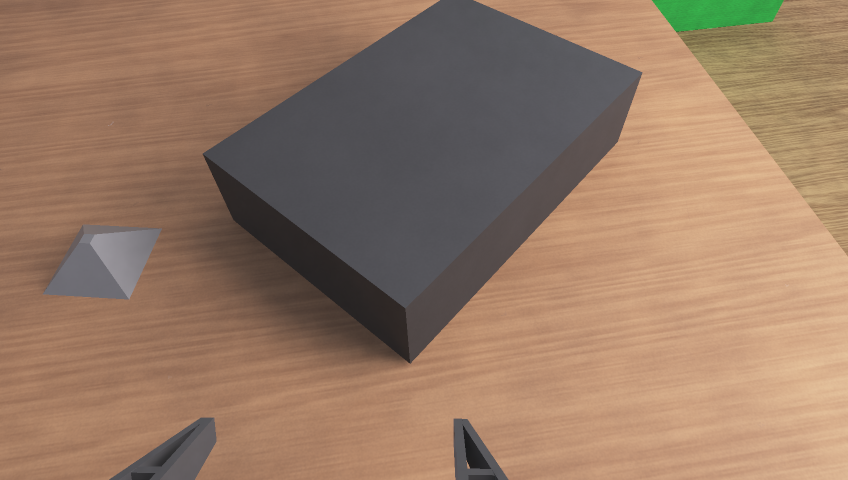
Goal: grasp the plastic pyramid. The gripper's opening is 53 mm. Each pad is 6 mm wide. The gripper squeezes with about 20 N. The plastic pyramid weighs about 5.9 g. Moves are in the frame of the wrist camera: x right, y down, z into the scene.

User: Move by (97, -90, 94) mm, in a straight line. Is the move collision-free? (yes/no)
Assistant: no

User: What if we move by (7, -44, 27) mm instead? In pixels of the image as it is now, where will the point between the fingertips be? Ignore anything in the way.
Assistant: (376, 232)

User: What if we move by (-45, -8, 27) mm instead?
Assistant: (183, 367)
